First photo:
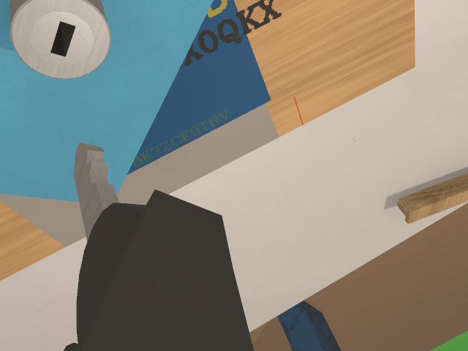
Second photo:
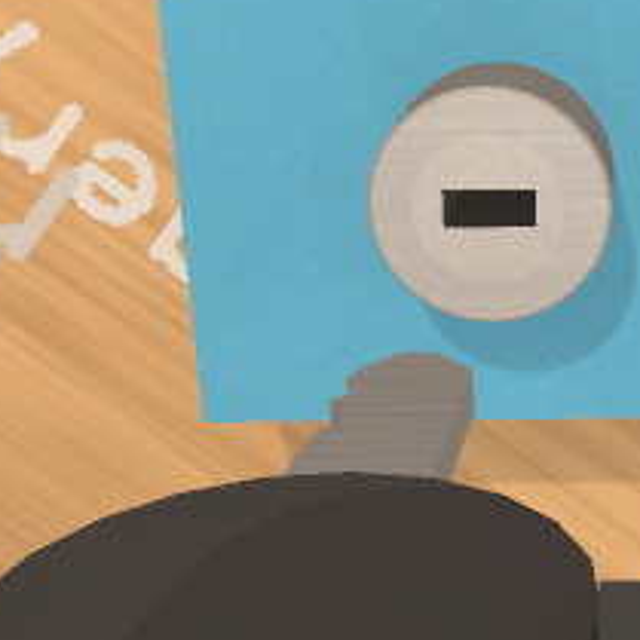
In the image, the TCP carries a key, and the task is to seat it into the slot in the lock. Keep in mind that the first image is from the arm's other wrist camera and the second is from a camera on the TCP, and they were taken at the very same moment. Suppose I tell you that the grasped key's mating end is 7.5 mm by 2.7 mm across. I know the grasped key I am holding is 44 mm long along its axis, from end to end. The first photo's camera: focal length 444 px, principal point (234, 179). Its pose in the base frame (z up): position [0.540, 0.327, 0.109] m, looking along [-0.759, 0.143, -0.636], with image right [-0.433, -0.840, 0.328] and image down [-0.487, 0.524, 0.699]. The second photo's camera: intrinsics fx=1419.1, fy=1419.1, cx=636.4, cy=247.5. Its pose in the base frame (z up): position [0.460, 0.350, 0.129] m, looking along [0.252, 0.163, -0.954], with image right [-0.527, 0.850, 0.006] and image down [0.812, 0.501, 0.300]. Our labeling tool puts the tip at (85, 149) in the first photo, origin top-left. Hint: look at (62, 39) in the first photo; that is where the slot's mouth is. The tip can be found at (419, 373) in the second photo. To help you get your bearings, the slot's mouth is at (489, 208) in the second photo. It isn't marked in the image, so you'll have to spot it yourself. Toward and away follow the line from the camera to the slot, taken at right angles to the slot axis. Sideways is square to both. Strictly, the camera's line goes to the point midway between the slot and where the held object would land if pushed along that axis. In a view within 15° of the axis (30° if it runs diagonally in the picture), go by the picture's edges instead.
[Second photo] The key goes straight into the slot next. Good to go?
No. Tilt the key's tail end 2° to the right, pivoting on its tip. Move the key 0.08 cm to the right. Then slide it straight in.

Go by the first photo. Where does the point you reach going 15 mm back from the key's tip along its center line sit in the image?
(100, 211)

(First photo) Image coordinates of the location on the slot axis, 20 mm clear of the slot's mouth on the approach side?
(71, 89)

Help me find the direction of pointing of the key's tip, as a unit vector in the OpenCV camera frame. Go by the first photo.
[-0.37, -0.68, 0.64]

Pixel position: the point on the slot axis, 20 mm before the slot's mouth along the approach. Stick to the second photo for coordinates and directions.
(464, 281)

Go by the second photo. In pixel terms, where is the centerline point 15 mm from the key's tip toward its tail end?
(368, 477)

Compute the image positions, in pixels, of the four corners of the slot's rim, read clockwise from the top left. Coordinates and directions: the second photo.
(441, 190), (535, 189), (536, 226), (443, 227)

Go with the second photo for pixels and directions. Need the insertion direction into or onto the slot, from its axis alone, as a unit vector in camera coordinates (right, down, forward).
[-0.01, -0.30, 0.95]

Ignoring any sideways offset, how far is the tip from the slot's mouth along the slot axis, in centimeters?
3.89 cm

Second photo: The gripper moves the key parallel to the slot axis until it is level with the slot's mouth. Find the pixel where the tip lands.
(481, 203)

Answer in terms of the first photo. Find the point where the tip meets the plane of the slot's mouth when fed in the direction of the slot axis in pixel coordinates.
(66, 37)

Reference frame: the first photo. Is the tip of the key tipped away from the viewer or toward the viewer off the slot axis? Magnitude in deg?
1° away
